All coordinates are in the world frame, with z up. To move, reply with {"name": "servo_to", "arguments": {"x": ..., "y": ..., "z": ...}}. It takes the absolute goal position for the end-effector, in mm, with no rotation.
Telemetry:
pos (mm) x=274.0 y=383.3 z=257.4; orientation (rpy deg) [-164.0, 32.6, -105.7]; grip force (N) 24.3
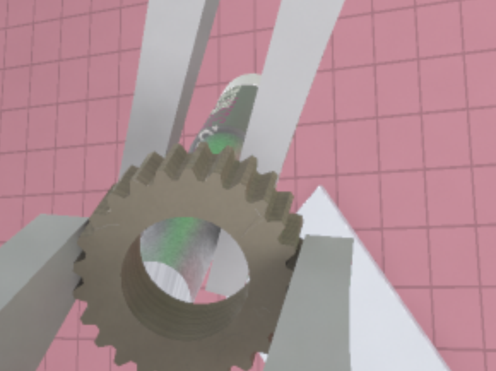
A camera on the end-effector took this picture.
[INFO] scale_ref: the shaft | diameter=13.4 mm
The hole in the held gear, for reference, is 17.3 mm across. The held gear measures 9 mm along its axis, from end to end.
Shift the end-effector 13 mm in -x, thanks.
{"name": "servo_to", "arguments": {"x": 261.0, "y": 383.3, "z": 257.4}}
